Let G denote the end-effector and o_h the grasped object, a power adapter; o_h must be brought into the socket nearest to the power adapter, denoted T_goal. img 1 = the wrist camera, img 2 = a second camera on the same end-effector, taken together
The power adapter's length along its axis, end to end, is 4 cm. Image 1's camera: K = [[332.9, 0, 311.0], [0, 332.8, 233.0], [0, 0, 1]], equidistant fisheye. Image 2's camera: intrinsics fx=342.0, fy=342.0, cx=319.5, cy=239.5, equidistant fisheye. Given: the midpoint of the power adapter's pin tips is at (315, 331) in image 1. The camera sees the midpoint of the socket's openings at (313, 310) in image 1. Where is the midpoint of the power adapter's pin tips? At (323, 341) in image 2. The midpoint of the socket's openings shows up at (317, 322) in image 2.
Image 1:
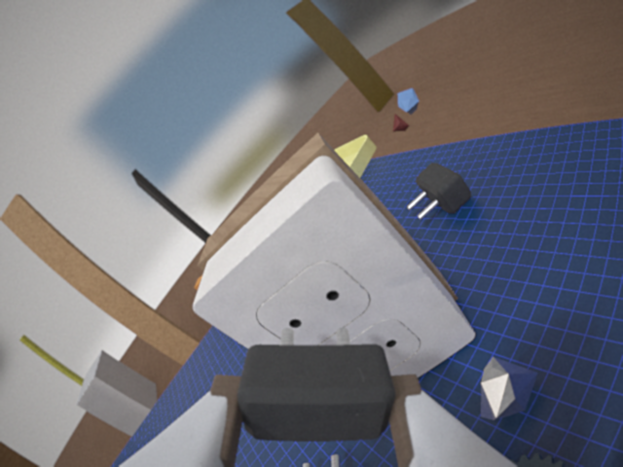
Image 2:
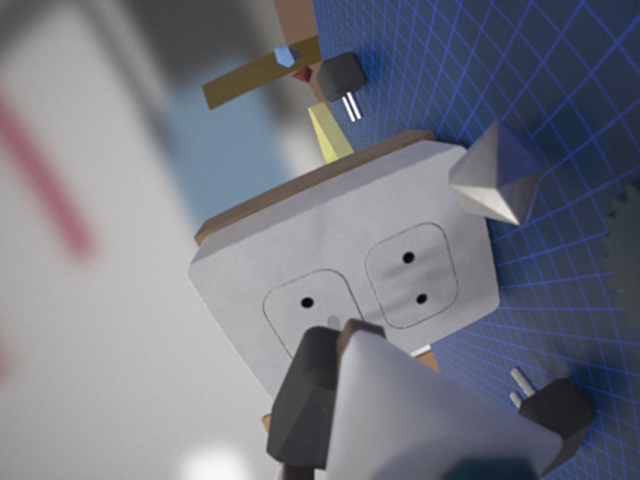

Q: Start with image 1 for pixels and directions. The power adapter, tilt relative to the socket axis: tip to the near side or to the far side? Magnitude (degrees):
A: Far side, 6°

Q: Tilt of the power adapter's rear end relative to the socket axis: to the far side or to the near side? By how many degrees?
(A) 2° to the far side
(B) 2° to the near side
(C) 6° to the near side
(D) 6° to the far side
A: C

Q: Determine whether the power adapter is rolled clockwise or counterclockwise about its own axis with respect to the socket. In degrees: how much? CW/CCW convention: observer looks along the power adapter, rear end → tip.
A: Clockwise, 43°

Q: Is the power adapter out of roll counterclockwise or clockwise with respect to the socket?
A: Clockwise

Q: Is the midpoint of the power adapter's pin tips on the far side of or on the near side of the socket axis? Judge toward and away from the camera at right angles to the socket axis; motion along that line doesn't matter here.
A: Far side

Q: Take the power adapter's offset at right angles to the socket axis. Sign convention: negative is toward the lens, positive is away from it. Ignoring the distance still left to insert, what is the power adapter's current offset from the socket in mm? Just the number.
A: 0.8
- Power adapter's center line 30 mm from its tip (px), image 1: (316, 396)
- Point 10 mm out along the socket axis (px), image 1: (315, 328)
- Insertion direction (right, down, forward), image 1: [-0.08, -0.46, 0.89]
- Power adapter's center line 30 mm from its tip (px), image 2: (324, 407)
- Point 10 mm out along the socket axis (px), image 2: (321, 338)
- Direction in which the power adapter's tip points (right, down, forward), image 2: [0.00, -0.37, 0.93]
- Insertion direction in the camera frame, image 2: [-0.12, -0.33, 0.94]
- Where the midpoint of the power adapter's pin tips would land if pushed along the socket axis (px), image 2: (319, 323)
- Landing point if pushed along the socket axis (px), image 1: (312, 311)
